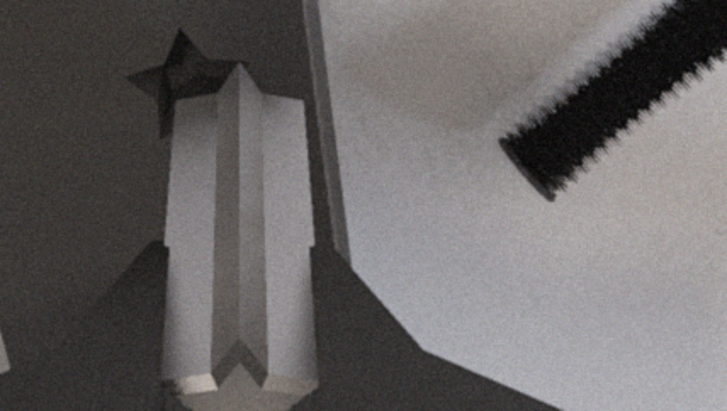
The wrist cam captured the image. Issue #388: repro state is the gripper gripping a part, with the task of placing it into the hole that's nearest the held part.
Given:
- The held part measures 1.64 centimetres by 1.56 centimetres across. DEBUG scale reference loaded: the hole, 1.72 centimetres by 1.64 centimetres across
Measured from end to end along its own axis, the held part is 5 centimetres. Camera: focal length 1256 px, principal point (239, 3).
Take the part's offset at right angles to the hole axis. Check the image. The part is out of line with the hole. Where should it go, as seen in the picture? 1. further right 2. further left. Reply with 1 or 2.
2
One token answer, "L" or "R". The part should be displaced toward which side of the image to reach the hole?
L
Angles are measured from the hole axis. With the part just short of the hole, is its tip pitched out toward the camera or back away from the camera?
Out toward the camera
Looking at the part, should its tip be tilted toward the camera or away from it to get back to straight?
away
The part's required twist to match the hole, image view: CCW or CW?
CCW
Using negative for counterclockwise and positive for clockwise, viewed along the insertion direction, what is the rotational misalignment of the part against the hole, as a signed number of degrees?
+8°
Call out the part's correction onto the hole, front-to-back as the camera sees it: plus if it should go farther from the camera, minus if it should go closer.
-0.8 mm
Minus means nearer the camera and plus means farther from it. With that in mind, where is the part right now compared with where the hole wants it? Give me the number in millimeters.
+0.8 mm
